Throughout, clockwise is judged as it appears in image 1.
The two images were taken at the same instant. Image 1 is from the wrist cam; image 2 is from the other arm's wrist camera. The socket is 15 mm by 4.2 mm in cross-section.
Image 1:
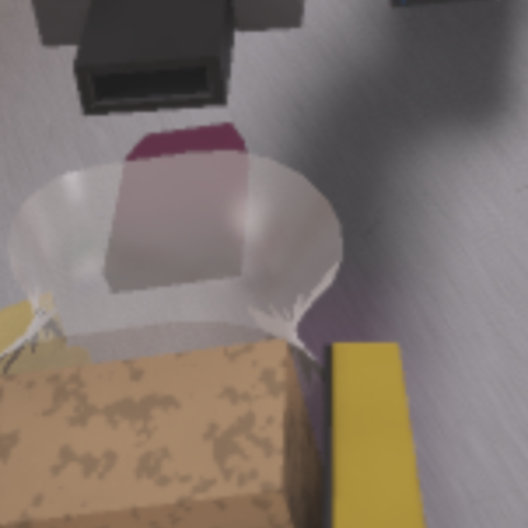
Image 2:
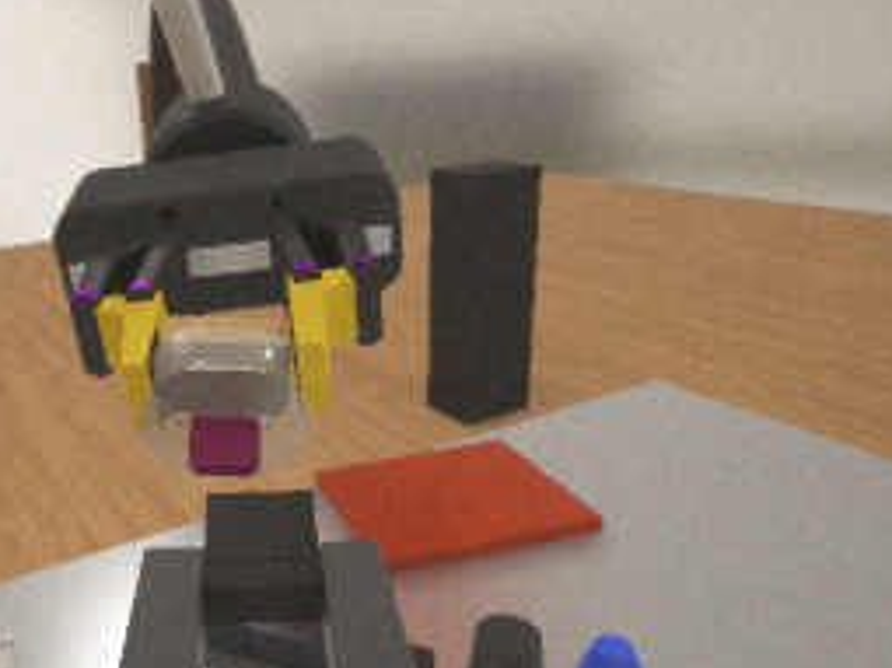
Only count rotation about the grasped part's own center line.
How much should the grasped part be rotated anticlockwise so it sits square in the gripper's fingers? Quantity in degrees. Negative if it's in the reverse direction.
-10
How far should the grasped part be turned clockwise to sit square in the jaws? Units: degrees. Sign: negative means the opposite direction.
10
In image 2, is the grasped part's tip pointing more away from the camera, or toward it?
Toward
